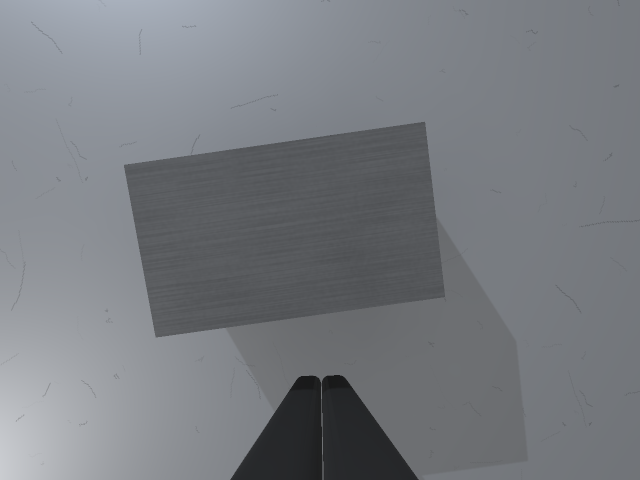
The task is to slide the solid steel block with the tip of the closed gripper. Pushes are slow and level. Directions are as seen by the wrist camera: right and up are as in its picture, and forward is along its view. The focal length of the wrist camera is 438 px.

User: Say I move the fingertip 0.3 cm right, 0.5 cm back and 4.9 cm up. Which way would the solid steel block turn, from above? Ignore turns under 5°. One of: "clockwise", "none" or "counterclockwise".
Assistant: counterclockwise

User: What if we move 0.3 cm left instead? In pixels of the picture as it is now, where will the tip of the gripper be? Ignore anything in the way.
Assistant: (311, 396)
